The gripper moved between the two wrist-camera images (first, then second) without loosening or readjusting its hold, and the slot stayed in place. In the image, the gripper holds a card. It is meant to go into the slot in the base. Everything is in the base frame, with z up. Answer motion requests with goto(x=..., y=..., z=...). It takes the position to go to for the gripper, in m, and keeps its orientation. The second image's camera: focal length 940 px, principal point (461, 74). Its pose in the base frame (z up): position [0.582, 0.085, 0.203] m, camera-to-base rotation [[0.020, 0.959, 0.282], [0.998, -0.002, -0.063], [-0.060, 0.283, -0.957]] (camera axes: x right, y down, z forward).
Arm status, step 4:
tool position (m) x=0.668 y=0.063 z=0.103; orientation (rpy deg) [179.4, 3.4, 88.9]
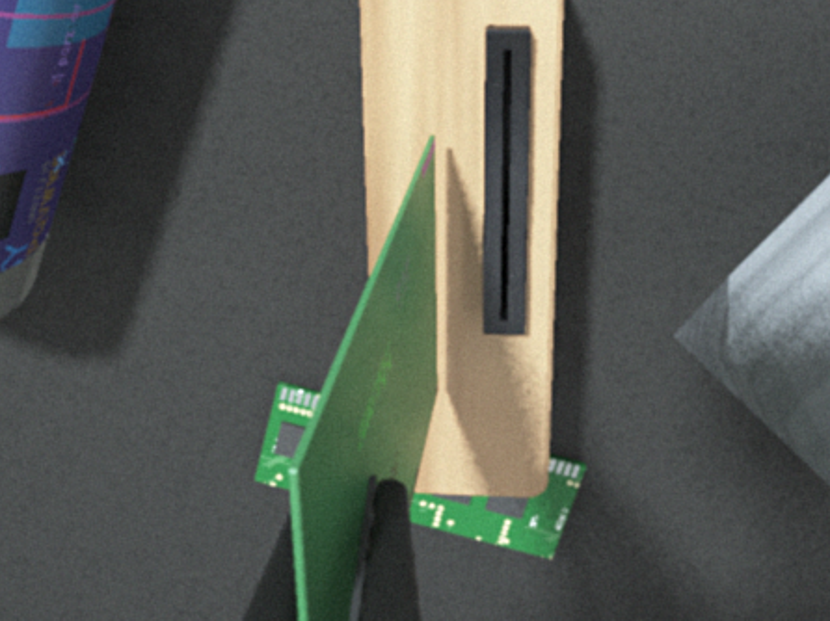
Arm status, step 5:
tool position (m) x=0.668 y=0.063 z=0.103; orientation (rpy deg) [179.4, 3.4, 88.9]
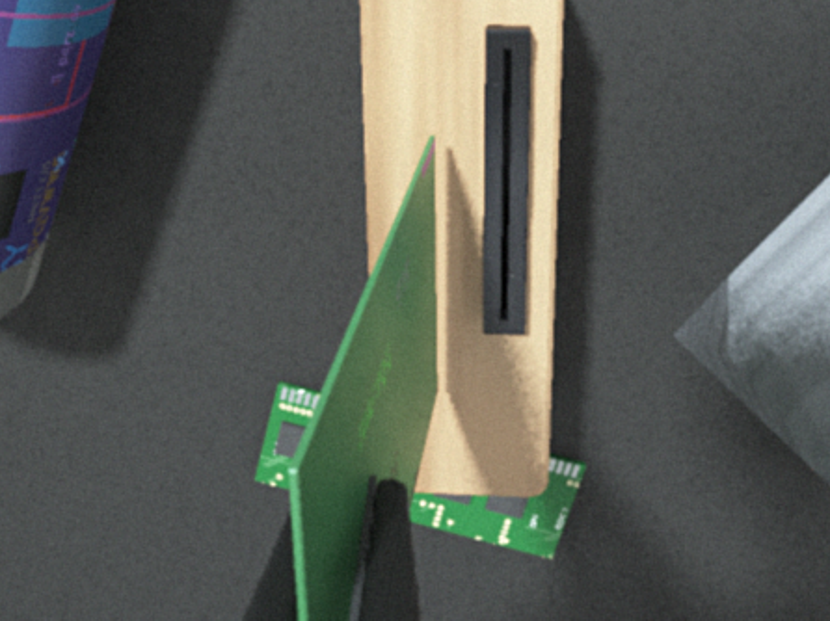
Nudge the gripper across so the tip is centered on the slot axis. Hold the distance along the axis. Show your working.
Now at x=0.668 y=0.063 z=0.103
Move by x=-0.014 y=0.013 z=0.000
x: 0.668 - 0.014 = 0.654
y: 0.063 + 0.013 = 0.076
z: 0.103 + 0.000 = 0.103
Answer: goto(x=0.654, y=0.076, z=0.103)
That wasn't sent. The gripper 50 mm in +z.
goto(x=0.668, y=0.063, z=0.153)
